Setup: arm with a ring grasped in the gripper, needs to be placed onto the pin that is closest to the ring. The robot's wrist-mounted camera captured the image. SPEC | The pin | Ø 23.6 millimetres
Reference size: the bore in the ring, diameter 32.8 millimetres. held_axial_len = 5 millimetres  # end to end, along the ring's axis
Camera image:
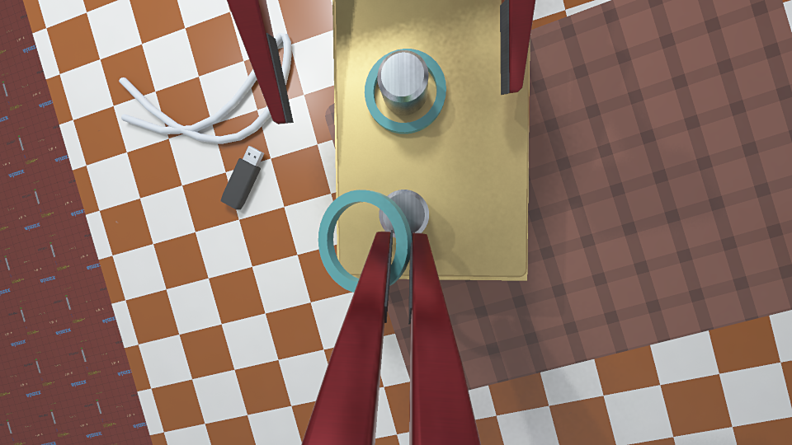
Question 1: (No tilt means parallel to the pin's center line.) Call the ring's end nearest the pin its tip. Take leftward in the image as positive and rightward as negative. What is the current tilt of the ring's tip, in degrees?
-21°
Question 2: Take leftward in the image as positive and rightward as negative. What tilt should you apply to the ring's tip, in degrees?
21°
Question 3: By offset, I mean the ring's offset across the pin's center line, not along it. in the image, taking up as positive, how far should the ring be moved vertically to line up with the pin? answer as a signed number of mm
+11 mm
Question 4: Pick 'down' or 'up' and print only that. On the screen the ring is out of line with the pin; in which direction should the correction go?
up
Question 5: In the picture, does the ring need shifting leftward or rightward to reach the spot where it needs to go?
It needs shifting rightward.
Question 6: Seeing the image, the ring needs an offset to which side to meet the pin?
The right
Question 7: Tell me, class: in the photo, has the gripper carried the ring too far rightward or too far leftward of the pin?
It has carried it too far leftward.
